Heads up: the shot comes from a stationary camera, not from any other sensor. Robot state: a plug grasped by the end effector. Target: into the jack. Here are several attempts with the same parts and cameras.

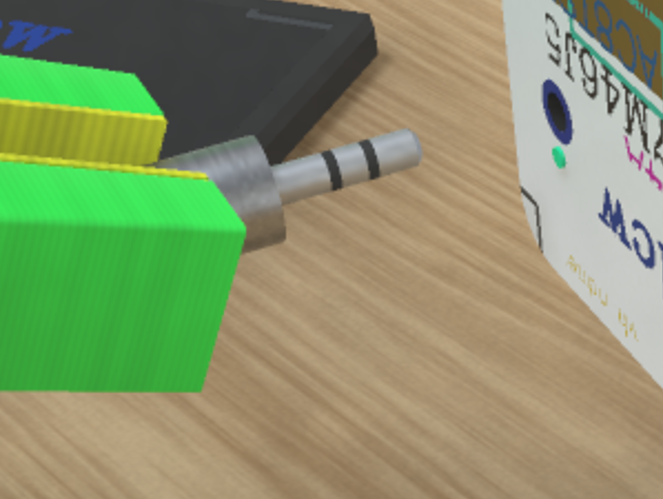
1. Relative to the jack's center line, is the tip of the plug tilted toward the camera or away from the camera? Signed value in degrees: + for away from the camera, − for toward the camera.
-3

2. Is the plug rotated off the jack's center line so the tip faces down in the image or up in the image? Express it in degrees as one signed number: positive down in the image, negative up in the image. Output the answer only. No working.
2

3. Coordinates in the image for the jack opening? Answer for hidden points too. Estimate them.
(557, 112)

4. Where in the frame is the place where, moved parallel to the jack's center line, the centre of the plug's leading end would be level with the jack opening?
(550, 102)

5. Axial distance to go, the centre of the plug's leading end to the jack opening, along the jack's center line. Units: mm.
13.2 mm

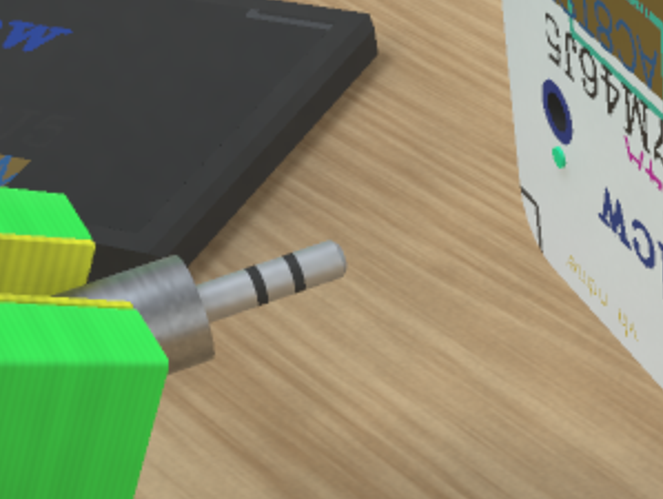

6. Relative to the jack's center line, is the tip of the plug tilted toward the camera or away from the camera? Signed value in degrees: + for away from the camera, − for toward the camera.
0

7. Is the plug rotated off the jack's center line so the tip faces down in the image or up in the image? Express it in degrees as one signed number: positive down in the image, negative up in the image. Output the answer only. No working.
0

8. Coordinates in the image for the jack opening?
(557, 112)

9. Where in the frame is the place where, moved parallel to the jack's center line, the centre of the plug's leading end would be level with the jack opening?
(567, 180)

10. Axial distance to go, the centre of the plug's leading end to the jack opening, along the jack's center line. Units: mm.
22.5 mm

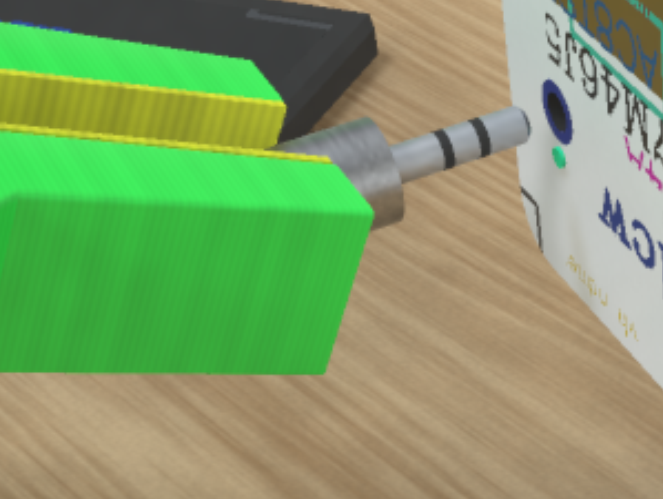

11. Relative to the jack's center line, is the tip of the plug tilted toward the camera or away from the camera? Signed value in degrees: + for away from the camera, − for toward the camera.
0

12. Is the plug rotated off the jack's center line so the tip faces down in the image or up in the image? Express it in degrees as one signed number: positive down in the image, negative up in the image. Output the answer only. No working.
0

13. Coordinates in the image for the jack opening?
(557, 112)

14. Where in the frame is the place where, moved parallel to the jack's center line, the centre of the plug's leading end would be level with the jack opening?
(557, 112)

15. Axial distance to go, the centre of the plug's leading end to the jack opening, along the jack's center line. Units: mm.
3.3 mm
